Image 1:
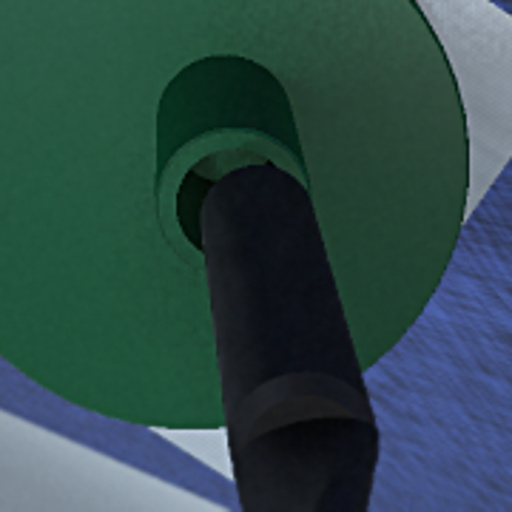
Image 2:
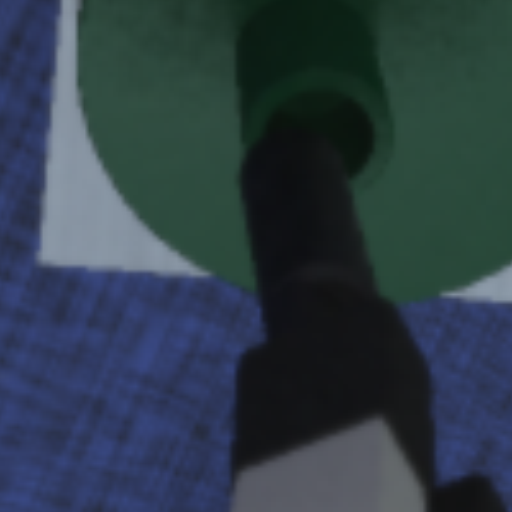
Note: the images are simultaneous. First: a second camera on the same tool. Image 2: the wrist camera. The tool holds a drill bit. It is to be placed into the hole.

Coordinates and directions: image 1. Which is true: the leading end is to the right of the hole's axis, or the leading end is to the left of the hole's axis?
right
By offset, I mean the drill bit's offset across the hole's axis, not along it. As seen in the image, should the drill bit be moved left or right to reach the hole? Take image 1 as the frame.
Left
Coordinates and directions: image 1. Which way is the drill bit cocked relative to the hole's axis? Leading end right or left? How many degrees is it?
left, 1.7°
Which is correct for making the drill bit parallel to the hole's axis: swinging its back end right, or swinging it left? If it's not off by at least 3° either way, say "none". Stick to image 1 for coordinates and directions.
none
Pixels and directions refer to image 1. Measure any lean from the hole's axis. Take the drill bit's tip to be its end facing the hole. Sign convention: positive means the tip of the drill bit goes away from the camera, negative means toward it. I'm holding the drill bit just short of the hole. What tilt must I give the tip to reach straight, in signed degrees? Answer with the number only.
3.2
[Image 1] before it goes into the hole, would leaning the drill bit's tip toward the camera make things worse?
yes
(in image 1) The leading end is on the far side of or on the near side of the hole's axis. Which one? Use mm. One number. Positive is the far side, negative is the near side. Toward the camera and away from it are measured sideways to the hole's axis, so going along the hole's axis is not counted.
-3
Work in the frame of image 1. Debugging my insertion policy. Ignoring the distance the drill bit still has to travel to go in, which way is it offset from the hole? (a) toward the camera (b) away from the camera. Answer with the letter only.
a
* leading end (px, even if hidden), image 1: (255, 212)
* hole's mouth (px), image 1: (234, 205)
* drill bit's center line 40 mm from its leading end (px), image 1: (309, 472)
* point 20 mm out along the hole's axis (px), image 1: (244, 296)
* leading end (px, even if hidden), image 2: (290, 173)
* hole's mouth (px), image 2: (318, 140)
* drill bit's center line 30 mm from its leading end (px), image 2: (316, 289)
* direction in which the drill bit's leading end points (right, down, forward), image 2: [-0.12, -0.56, 0.82]
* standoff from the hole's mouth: 9 mm
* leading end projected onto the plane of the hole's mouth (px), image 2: (286, 139)
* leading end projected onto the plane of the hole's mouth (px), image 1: (250, 177)
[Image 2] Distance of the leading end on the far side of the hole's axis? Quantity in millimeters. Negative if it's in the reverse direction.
-1
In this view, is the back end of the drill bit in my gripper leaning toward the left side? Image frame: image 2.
No
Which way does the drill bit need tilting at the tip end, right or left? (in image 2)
Right
